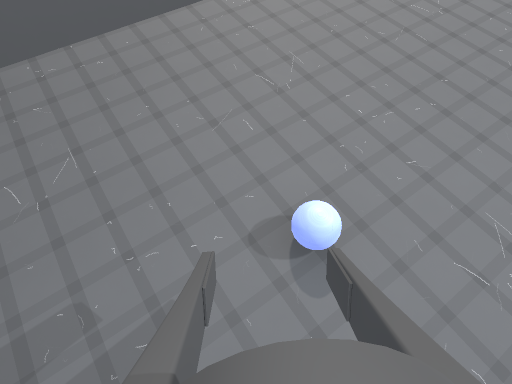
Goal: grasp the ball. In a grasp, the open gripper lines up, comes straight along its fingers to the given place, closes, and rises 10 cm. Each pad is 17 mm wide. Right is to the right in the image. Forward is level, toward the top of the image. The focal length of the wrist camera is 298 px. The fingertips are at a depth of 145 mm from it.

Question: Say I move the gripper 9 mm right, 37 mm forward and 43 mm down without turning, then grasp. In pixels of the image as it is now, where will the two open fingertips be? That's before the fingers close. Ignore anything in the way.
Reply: [239, 231] and [319, 229]

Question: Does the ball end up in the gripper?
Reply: No

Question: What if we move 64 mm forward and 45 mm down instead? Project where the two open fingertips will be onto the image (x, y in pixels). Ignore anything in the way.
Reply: [228, 198] and [302, 196]

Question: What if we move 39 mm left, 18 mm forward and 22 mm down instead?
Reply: [154, 248] and [248, 245]

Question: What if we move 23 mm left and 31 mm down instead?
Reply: [181, 283] and [275, 280]

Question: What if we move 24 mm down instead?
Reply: [219, 279] and [317, 276]

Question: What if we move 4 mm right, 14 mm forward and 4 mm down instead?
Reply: [226, 242] and [329, 239]

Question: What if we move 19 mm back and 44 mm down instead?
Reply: [221, 321] and [314, 318]

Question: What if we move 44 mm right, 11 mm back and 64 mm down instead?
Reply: [292, 313] and [374, 310]

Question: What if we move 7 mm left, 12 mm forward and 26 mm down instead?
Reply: [209, 260] and [302, 257]
